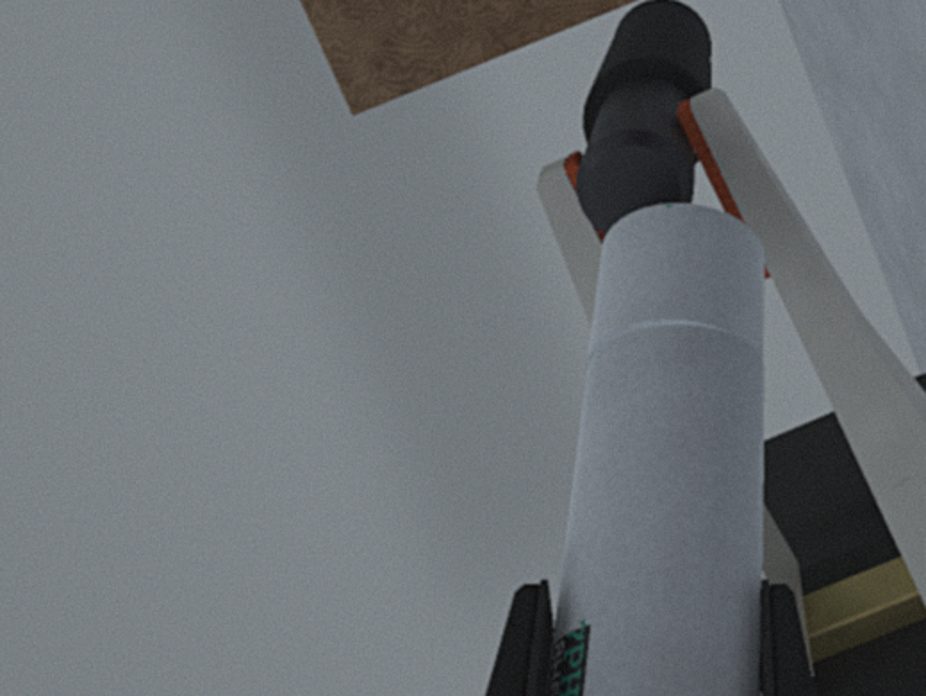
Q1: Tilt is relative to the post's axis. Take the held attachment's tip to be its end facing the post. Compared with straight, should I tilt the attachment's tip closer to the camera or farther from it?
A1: Farther from the camera.

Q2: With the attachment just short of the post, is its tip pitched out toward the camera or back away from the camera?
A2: Out toward the camera

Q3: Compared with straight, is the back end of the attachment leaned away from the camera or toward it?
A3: Away from the camera

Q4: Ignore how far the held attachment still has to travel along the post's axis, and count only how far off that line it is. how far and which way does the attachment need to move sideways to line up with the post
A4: 8.1 mm left

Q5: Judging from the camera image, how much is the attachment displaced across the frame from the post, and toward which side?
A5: 8.1 mm toward the right

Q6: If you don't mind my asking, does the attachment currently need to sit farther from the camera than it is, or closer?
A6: closer

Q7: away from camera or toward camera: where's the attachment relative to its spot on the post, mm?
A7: away from camera, 4.8 mm
